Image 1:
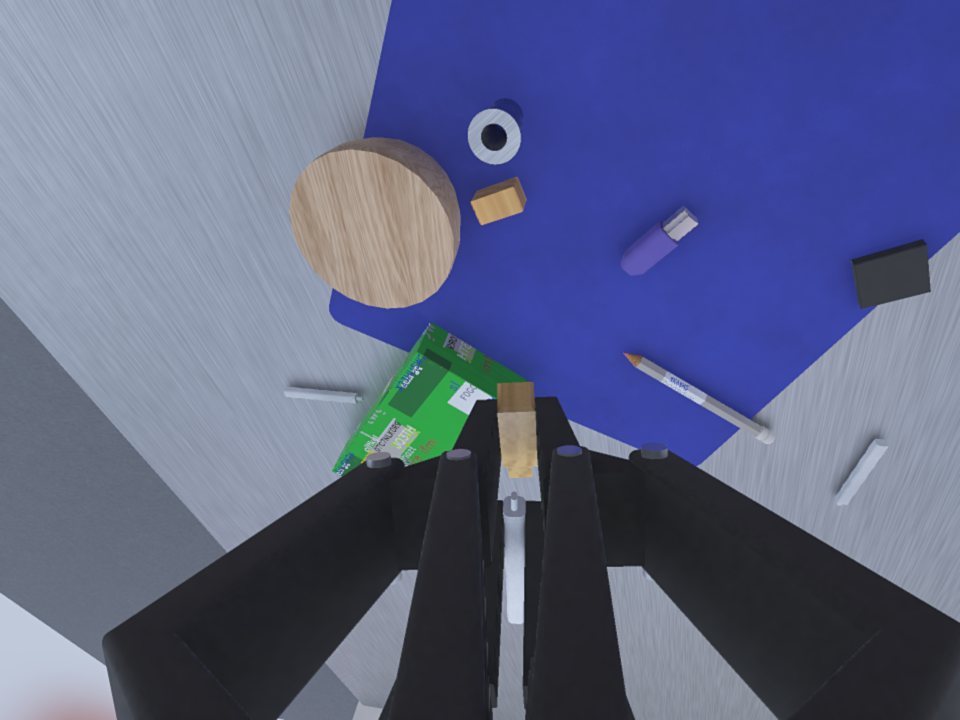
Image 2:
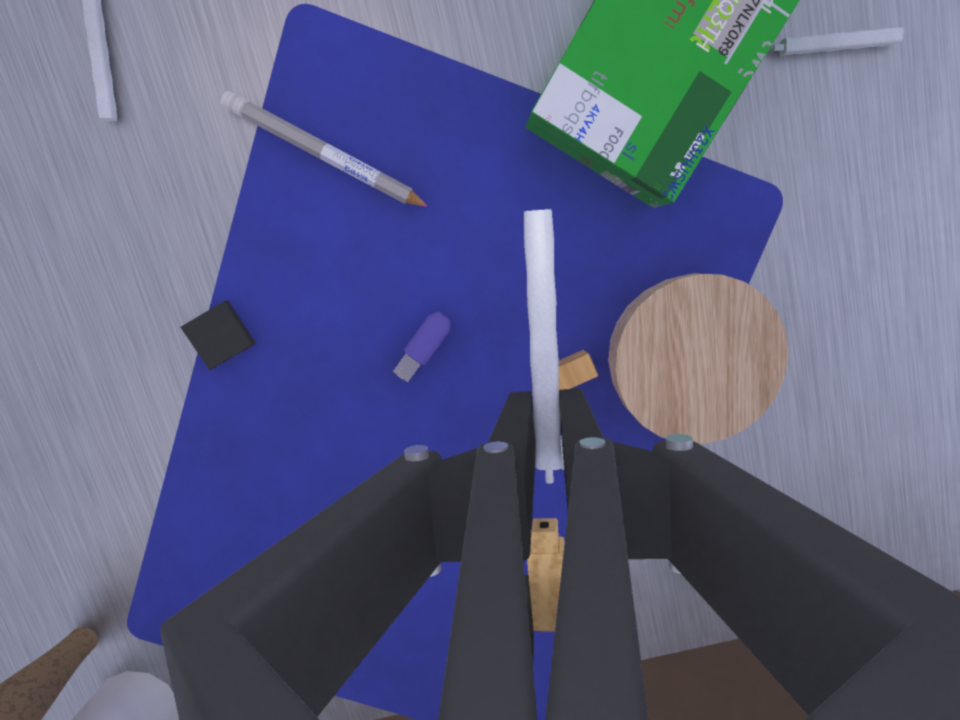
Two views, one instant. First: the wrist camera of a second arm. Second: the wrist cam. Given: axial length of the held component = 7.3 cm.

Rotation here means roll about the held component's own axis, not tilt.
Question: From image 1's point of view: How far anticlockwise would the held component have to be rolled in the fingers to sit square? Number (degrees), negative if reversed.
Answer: 0
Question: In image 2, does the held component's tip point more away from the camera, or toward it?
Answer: Away
